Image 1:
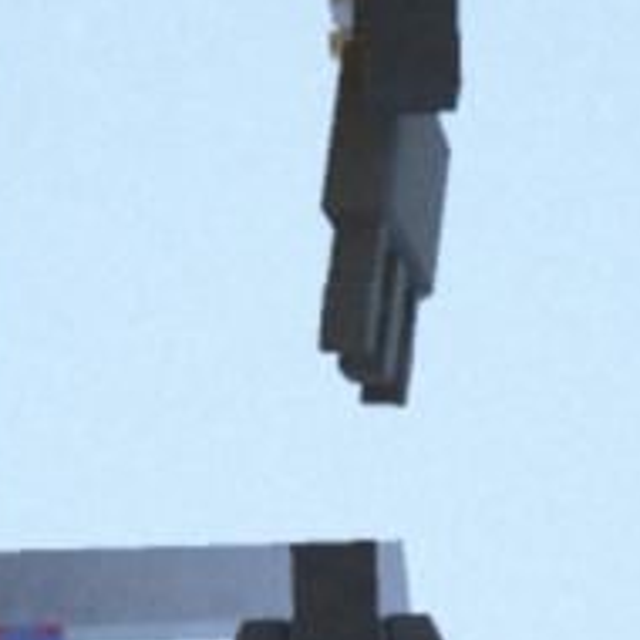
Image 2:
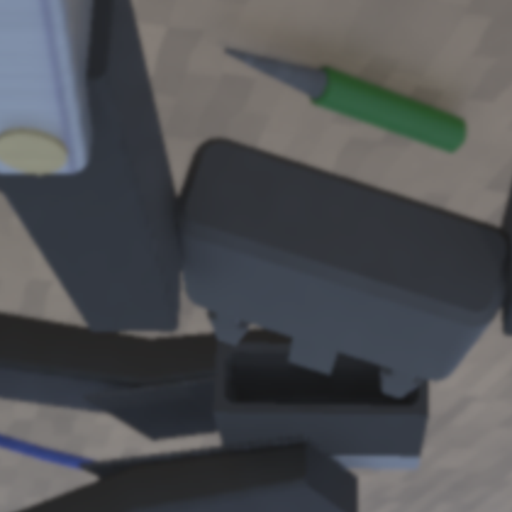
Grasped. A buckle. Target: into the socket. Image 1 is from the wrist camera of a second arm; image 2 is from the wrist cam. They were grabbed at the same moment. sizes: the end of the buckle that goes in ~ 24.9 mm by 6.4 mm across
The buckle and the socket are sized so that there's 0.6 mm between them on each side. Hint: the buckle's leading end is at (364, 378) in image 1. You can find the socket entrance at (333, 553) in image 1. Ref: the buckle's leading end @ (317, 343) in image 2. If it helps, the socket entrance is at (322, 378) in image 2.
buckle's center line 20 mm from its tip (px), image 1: (383, 232)
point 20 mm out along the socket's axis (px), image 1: (327, 398)
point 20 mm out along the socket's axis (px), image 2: (320, 314)
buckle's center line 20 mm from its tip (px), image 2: (330, 293)
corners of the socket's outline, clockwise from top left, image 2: (226, 351), (418, 353), (419, 405), (223, 403)
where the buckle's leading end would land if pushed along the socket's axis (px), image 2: (319, 412)
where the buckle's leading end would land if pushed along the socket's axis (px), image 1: (371, 551)
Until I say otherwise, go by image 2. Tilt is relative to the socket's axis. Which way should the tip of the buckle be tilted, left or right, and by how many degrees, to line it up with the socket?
Right, 4.2 degrees
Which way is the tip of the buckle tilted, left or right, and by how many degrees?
Left, 4.2 degrees
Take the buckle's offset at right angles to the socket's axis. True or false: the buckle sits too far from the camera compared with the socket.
False
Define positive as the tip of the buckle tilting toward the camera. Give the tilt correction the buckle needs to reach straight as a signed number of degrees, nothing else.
9.6
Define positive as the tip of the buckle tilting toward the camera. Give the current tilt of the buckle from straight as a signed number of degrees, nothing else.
-9.6
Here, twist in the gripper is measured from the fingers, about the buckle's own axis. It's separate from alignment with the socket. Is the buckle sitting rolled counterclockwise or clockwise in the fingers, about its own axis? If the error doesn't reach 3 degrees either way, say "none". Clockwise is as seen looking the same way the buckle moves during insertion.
clockwise
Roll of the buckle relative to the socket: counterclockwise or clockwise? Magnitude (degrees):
15.9 degrees clockwise
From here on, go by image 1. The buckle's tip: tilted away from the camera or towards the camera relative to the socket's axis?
towards
